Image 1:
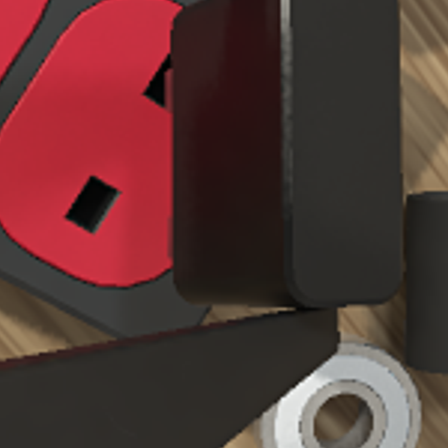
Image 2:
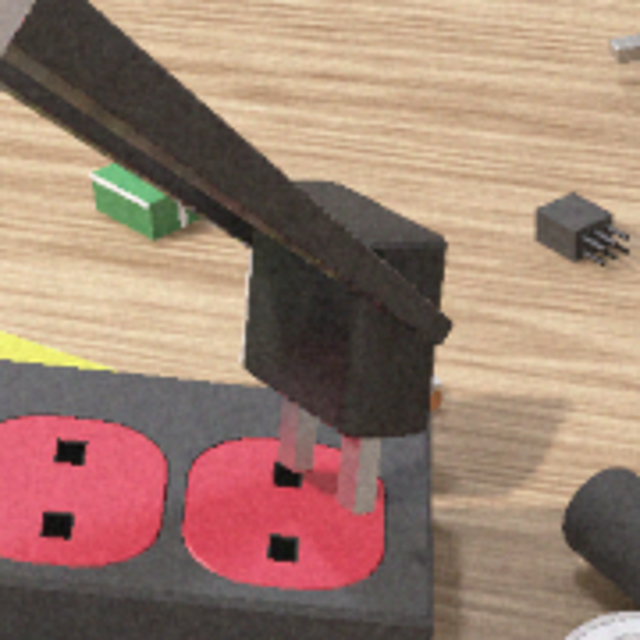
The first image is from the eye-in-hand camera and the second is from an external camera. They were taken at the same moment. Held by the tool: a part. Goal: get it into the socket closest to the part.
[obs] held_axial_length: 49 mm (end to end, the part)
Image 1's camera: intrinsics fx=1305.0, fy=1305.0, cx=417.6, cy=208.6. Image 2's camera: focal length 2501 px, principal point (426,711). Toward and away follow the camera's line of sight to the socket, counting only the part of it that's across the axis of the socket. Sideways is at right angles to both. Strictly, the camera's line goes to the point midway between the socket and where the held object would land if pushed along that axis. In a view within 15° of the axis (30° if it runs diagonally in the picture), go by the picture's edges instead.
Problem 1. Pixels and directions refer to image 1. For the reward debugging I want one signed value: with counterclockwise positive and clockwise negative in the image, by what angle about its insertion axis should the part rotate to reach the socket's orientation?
-28°

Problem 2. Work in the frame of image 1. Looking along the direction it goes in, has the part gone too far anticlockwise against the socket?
Yes

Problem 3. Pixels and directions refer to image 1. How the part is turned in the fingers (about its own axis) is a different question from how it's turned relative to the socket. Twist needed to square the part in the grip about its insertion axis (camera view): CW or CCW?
CCW

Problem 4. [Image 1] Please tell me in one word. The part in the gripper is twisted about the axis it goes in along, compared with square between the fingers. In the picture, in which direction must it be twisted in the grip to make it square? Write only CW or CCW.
CCW

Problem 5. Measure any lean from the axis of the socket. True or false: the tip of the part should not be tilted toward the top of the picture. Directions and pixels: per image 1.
False

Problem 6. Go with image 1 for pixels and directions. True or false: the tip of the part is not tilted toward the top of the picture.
True

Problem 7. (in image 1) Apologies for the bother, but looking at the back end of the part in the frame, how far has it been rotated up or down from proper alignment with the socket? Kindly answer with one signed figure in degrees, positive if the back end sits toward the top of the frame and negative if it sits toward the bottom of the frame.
+16°

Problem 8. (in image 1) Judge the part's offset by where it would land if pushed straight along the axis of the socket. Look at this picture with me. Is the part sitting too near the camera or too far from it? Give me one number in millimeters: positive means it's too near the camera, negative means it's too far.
-6 mm

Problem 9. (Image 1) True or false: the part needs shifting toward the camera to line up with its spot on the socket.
True

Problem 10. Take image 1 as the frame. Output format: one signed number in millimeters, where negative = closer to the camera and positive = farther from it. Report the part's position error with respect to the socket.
6
